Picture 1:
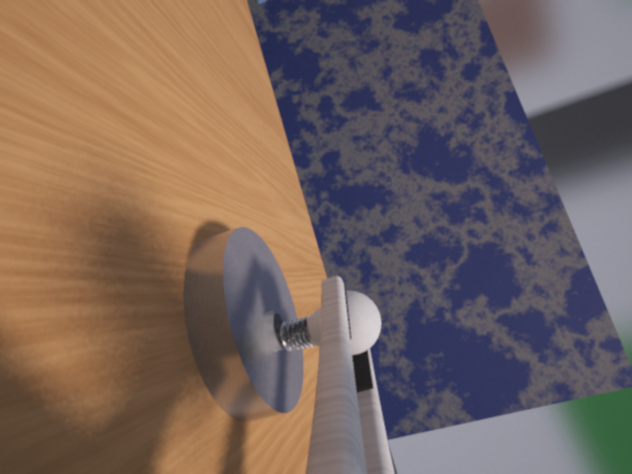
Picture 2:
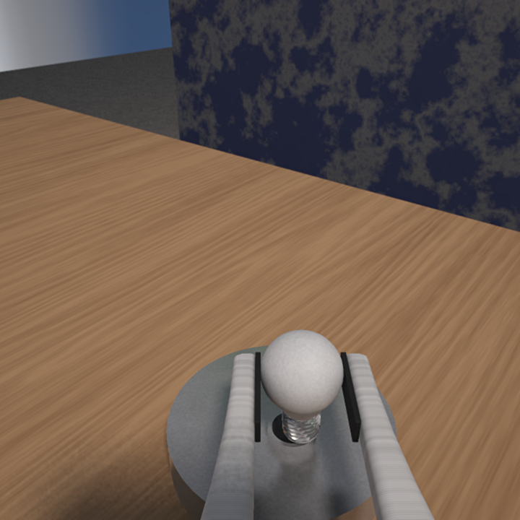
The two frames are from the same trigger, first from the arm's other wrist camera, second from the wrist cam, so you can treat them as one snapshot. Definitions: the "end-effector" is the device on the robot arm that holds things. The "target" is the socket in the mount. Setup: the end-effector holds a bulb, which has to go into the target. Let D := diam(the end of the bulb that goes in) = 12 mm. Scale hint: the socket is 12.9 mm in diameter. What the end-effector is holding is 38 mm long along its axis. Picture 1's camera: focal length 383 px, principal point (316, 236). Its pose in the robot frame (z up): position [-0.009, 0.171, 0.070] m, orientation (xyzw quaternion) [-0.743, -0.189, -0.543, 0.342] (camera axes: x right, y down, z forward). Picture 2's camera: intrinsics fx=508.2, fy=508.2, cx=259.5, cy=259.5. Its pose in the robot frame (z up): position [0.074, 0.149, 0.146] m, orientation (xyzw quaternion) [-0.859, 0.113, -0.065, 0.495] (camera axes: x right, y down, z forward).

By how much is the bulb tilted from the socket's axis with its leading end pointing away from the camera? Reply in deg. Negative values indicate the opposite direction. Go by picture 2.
7
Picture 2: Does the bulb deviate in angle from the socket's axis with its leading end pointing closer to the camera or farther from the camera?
farther
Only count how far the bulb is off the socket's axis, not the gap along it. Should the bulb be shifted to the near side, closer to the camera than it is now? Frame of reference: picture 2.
No
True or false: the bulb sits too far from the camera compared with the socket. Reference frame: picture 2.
False
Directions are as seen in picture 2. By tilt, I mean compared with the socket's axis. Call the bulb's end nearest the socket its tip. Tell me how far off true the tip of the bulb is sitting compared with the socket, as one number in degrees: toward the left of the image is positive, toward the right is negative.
-2°
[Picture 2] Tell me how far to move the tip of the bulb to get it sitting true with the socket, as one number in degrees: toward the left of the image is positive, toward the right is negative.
2°
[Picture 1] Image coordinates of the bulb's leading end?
(287, 336)
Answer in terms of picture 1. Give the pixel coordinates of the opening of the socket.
(280, 329)
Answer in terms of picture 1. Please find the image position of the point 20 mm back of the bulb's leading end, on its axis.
(333, 325)
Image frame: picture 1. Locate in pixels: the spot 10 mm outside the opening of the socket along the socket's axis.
(303, 322)
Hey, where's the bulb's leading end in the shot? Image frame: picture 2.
(301, 427)
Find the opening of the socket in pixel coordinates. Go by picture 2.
(292, 426)
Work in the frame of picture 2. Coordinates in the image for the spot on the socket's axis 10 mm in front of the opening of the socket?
(293, 404)
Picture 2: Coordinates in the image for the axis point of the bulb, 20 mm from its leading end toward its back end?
(301, 386)
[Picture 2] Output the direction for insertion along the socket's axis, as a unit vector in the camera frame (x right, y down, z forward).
[0.00, 0.87, 0.50]
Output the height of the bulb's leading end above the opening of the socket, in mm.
2
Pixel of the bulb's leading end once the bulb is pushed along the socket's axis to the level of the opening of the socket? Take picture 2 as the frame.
(300, 432)
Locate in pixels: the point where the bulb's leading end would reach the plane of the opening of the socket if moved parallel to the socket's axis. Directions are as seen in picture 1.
(282, 337)
